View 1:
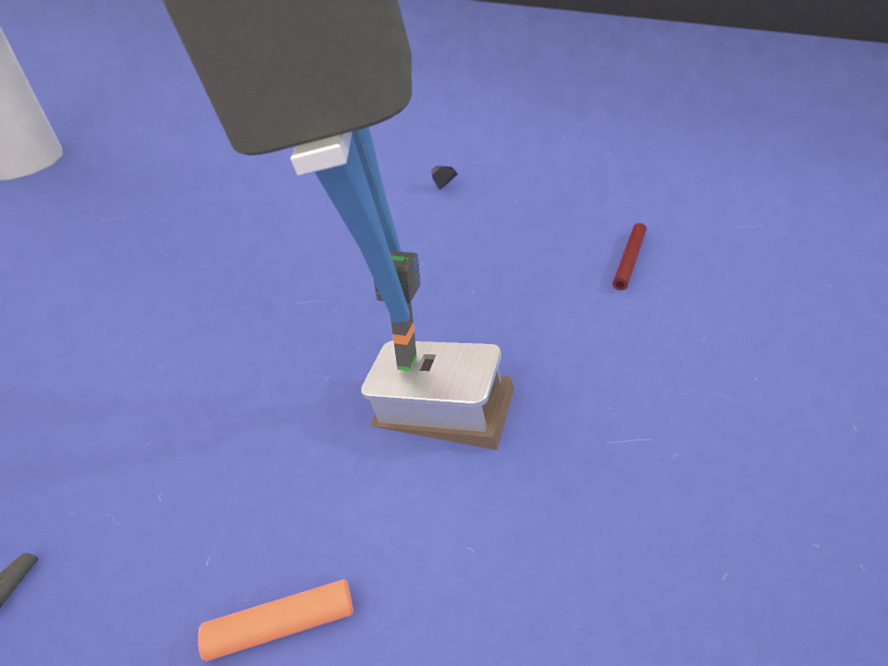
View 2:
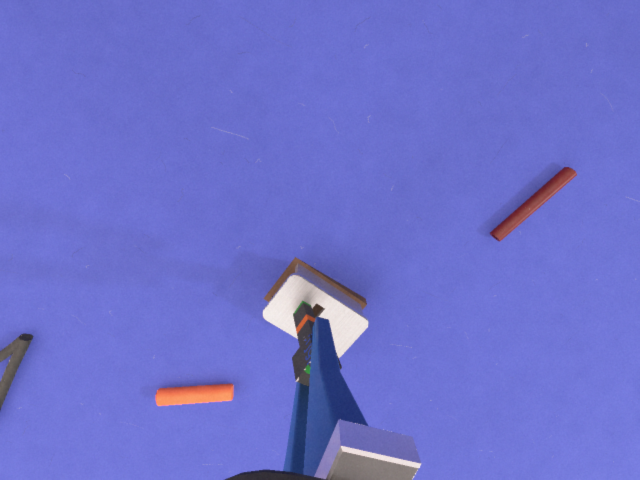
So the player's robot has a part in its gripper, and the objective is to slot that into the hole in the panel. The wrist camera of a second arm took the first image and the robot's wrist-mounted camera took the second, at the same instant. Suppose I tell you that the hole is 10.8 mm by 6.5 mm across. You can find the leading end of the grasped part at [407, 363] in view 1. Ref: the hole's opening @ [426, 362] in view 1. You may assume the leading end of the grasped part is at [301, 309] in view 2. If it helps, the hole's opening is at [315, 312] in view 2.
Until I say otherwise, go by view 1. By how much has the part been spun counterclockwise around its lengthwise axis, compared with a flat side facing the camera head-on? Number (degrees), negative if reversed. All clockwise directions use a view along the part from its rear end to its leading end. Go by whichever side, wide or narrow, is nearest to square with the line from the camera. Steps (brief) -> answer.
Across its leading end, its midline runs from [400, 362] to [413, 364]
Square to the camera, that would run from [400, 364] to [413, 362]
So it's rolled about 22° clockwise
Answer: -22
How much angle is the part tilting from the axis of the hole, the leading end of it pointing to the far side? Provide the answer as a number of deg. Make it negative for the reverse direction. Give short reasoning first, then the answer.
If it were straight, the part would be seen about 50° from end-on
It's seen about 52° from end-on
Its rear end leans 52 - 50 = 2° to the far side, so its leading end points to the near side
Answer: -2
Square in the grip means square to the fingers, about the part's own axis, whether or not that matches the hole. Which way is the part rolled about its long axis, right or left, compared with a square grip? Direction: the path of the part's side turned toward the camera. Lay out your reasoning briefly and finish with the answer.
Across its leading end, its midline runs from [400, 362] to [413, 364]
Square in the fingers, that would run from [400, 363] to [413, 362]
So it's rolled about 18° left
Answer: left
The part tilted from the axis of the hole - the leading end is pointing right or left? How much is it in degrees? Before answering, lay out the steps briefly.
Leading end at [407, 363]
50 mm back along its center line: [395, 266]
If it were straight, that would be at [376, 273]
The difference has a component of 20.7 px right
At about 2.49 px/mm, that's 20.7 / 2.49 = 8.3 mm
Its rear end leans asin(8.3 / 50) = 10° that way, so its leading end points left
Answer: left, 10 degrees
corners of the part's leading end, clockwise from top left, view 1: [404, 355], [417, 357], [410, 371], [397, 369]
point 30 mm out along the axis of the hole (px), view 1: [410, 310]
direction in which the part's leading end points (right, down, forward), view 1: [0.06, 0.81, 0.58]
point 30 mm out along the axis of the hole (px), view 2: [316, 345]
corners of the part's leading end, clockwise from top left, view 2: [302, 300], [310, 304], [301, 318], [292, 314]
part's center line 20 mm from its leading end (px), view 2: [307, 329]
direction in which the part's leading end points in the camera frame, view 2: [-0.20, -0.31, 0.93]
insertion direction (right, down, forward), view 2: [-0.03, -0.32, 0.95]
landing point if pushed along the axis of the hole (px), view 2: [301, 308]
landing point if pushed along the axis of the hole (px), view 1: [407, 365]
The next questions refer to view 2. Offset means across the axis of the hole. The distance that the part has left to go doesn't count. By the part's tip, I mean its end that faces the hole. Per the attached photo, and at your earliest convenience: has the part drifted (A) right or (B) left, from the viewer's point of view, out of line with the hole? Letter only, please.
B
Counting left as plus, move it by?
-8.1 mm
